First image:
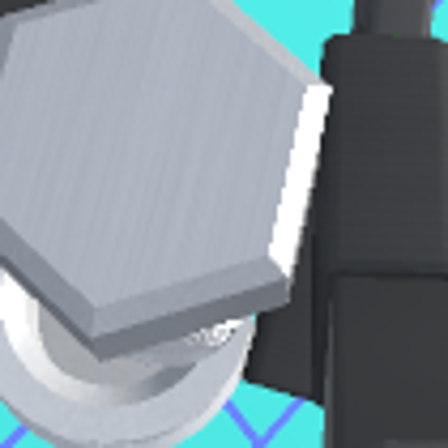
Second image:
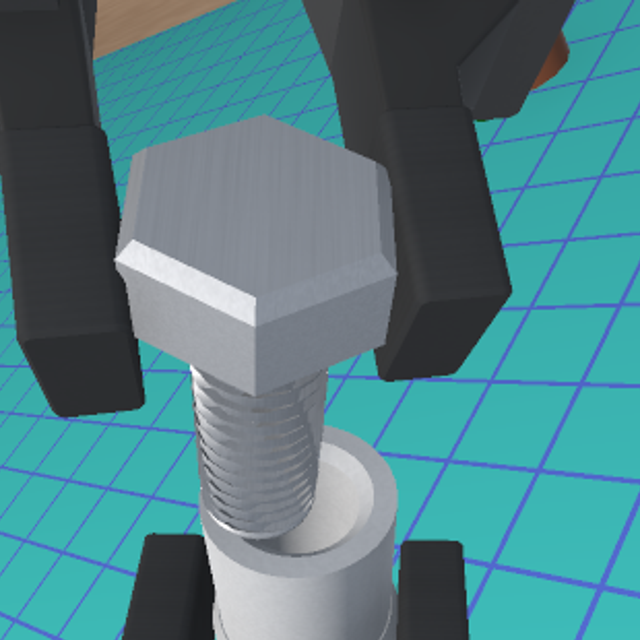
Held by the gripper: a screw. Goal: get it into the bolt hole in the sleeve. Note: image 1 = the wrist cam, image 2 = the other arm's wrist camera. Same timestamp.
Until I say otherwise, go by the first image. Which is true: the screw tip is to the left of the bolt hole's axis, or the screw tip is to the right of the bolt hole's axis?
Right
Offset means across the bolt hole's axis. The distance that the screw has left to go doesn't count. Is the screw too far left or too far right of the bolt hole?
right
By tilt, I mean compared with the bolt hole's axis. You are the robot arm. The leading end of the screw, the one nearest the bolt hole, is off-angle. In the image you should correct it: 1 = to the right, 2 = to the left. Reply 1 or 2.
2
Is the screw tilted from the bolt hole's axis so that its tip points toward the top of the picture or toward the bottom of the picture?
Down
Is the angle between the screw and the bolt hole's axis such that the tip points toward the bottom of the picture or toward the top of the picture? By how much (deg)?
7° down
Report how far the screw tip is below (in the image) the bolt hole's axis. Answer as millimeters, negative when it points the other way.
-0.4
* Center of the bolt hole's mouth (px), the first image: (111, 293)
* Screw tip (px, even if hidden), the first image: (169, 287)
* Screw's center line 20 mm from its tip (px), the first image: (159, 237)
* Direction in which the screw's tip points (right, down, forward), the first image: [-0.01, 0.38, 0.92]
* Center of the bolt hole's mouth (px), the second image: (298, 495)
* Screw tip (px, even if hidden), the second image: (258, 492)
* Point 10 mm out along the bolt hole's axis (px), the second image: (295, 447)
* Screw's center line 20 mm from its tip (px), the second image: (259, 402)
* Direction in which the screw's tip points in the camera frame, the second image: [-0.09, 0.53, 0.84]
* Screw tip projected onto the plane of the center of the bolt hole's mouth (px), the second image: (260, 504)
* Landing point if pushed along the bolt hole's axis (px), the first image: (169, 290)
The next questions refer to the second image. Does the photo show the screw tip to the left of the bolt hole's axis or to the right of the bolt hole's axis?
Left
